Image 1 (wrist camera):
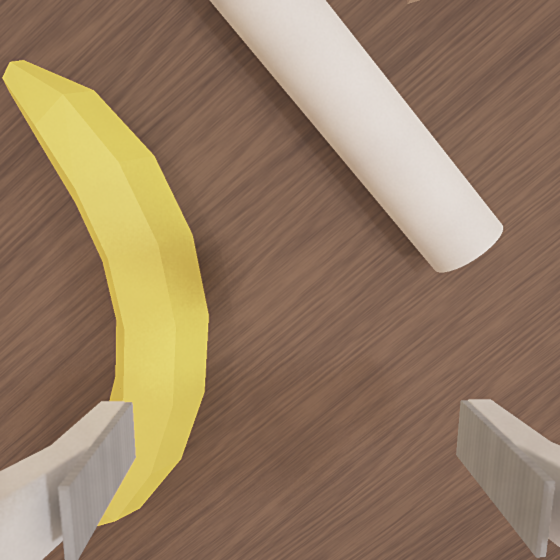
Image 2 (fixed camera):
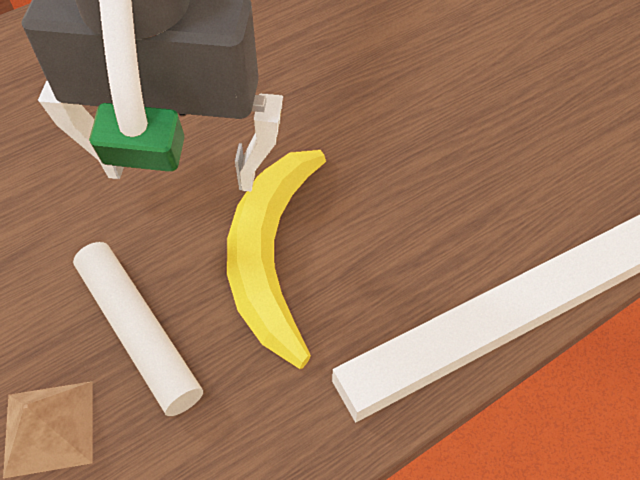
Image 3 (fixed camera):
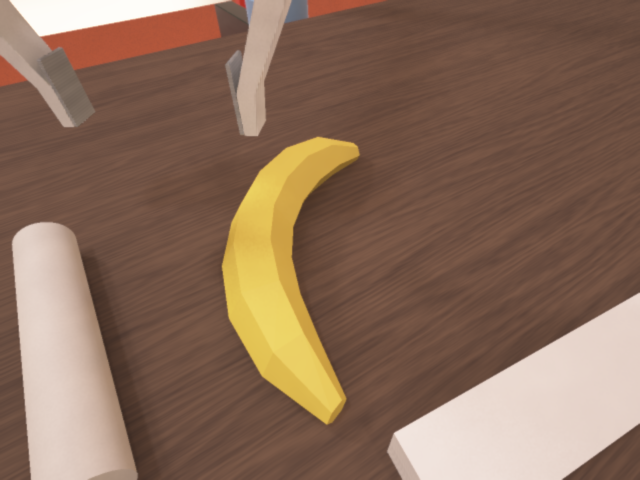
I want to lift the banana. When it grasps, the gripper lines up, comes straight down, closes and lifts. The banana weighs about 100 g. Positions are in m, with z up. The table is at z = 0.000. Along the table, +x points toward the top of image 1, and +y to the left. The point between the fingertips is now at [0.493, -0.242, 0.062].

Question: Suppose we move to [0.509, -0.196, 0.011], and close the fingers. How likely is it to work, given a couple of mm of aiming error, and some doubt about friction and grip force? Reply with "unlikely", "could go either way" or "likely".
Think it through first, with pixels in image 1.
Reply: Open fingertips: [55, 315] and [275, 315]
Their height above the table: 0.011 m
Way in: clear.
The fingers overlap it by 0.018 m from their tips.
Width at the pads: 0.034 m
Once gripped, the pads press on it about 5° from head-on.
Weight: about 100 g
Center of mass: [133, 318], 0.011 m horizontally from the middle of where it's gripped
The pads can hold that.
Answer: likely

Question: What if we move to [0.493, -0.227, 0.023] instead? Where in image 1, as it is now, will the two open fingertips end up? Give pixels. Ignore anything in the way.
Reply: [131, 369] and [364, 369]

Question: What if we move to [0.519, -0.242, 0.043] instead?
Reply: [152, 310] and [433, 310]
